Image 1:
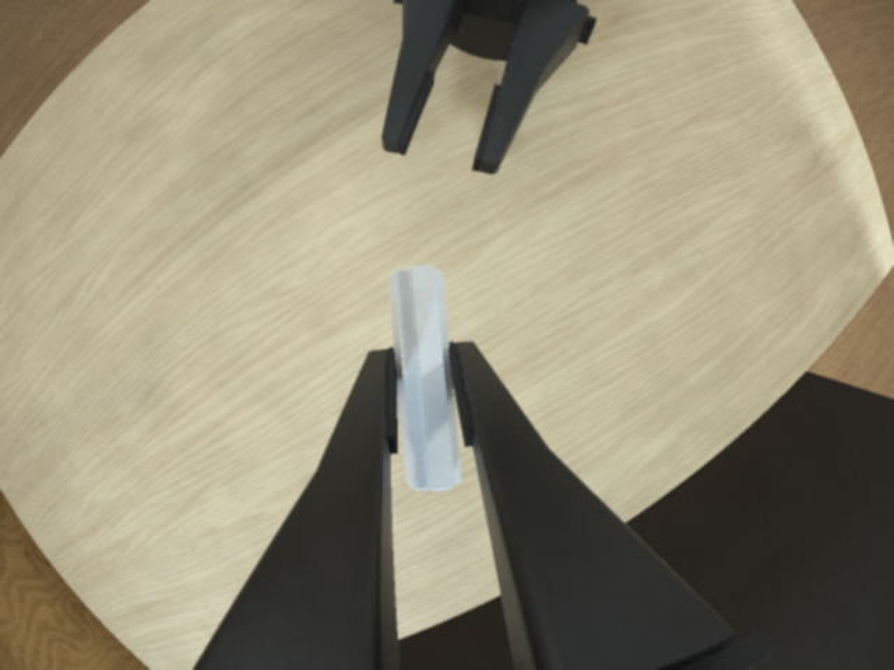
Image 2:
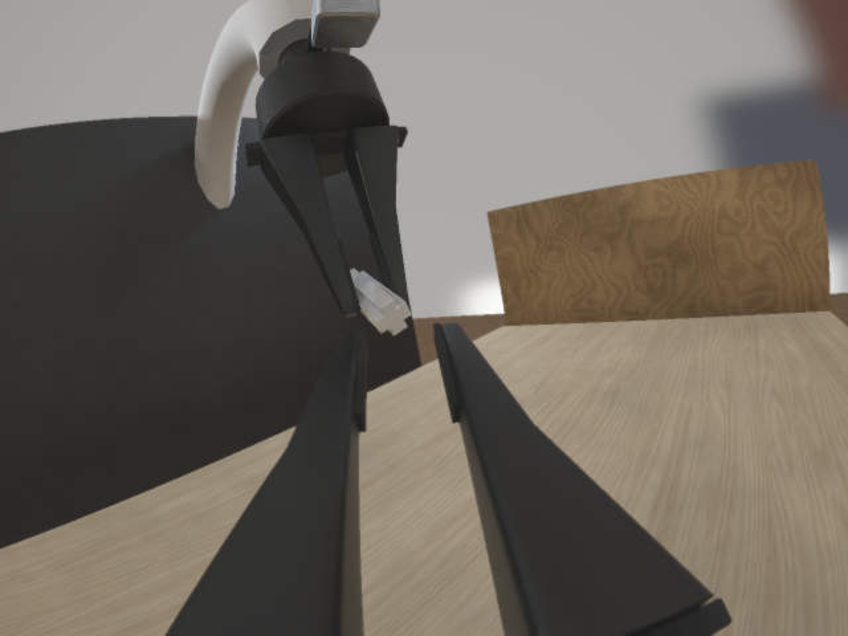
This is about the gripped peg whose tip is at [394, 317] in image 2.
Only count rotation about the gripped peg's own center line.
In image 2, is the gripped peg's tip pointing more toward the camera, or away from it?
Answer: Toward
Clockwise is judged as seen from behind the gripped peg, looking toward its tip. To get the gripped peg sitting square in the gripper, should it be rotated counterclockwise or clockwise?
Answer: Counterclockwise
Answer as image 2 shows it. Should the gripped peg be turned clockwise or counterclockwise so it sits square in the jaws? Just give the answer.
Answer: Clockwise
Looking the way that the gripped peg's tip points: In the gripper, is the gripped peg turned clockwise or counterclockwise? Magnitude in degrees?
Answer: 20° clockwise
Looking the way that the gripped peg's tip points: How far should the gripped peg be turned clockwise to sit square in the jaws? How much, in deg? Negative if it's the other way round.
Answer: -20
